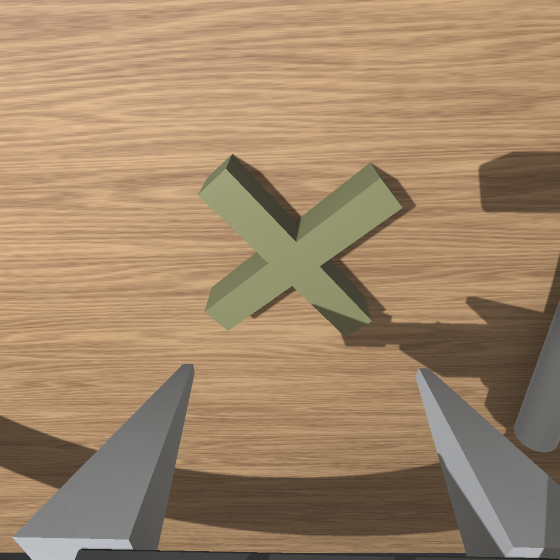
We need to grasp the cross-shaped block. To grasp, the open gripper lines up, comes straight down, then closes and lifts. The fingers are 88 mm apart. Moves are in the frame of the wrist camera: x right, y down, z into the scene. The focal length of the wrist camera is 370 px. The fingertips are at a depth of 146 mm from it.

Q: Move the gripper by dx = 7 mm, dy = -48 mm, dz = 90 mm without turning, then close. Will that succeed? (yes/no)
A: yes
